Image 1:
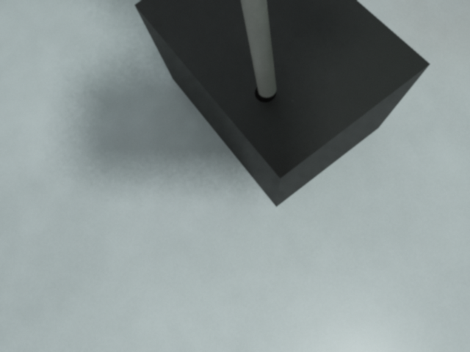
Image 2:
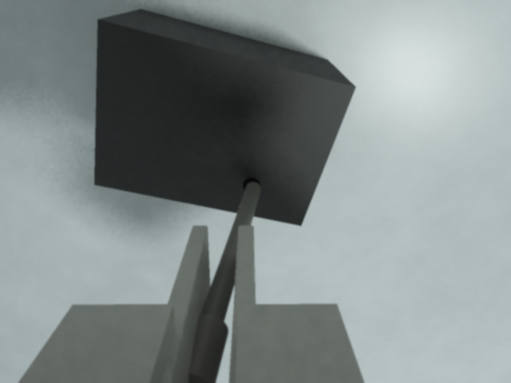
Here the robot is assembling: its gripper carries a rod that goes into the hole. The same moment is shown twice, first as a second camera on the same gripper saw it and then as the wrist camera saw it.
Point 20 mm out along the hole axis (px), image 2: (251, 219)
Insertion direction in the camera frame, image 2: [-0.01, -0.51, 0.86]
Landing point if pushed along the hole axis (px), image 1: (267, 94)
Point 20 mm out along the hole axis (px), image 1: (264, 46)
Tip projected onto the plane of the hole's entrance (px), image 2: (253, 185)
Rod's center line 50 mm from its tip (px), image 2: (219, 296)
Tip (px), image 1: (267, 90)
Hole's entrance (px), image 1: (265, 92)
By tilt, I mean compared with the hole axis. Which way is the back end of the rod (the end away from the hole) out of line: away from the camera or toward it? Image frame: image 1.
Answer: Away from the camera
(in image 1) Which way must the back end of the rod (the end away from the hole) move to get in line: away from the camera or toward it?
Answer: Toward it
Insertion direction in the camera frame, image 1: [0.10, 0.26, 0.96]
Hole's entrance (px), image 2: (251, 185)
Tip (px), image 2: (253, 188)
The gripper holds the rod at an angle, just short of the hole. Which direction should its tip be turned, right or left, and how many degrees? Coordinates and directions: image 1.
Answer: Left, 5 degrees
